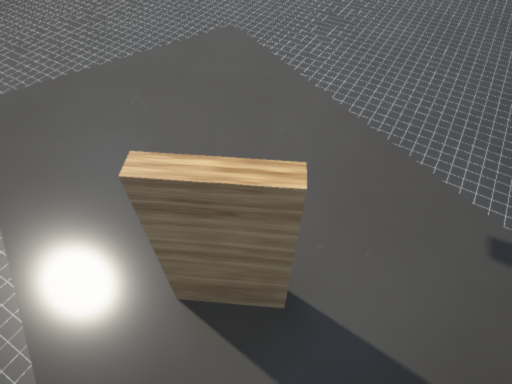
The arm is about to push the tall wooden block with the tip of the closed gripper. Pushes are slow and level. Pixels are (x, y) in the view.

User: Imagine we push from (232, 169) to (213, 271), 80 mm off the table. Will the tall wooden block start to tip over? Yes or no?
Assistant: Yes
